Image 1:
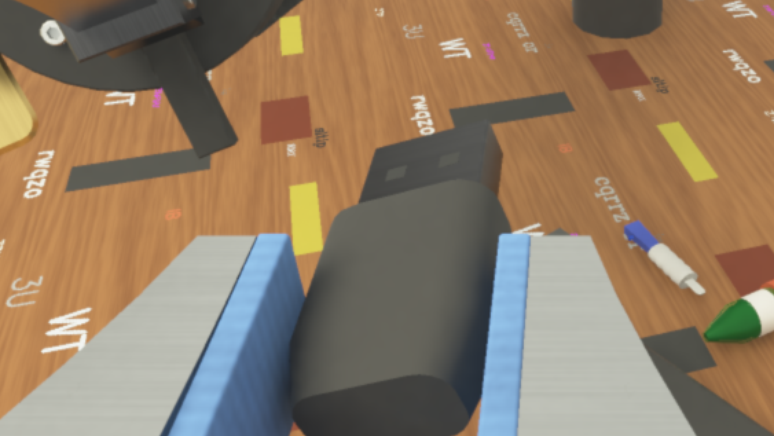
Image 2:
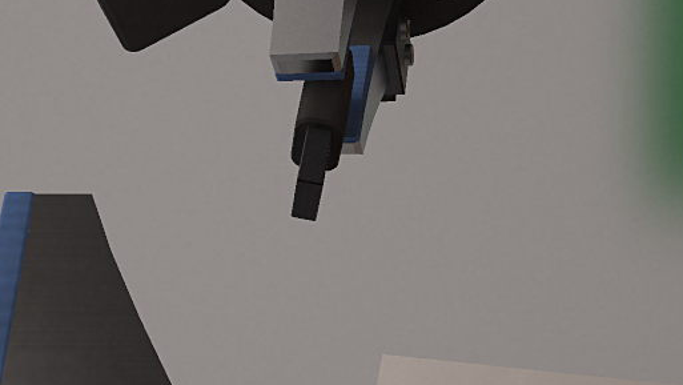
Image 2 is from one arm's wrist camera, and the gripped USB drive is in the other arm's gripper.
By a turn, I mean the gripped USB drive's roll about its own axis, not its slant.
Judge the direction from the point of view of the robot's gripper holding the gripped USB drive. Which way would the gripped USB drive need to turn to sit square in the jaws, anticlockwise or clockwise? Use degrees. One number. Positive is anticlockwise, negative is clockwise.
-16.9
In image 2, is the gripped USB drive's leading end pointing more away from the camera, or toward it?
toward
